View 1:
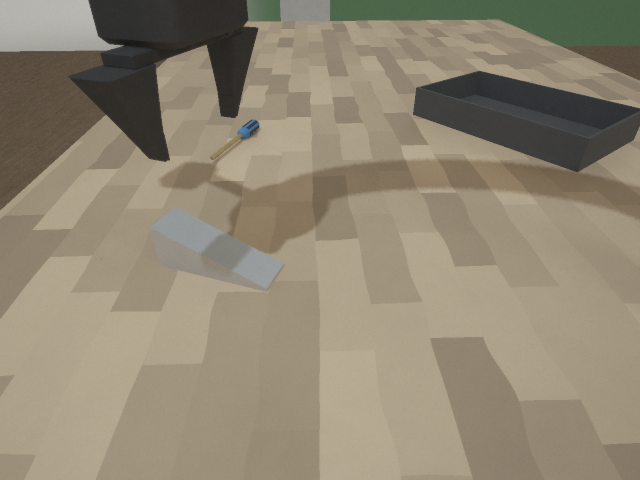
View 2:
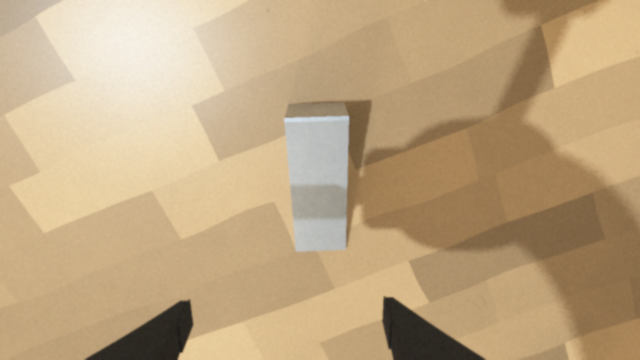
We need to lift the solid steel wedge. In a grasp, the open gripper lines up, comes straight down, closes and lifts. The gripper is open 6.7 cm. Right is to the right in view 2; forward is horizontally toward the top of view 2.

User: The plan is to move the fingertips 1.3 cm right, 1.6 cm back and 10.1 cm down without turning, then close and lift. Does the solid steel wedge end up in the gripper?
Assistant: Yes.

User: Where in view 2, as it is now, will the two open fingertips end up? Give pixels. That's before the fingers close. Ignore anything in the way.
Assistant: (262, 224) and (377, 222)

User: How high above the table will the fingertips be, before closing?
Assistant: 0.7 cm

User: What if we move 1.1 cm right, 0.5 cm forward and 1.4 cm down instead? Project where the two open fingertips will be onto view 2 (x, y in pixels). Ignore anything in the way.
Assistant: (230, 278) and (408, 275)
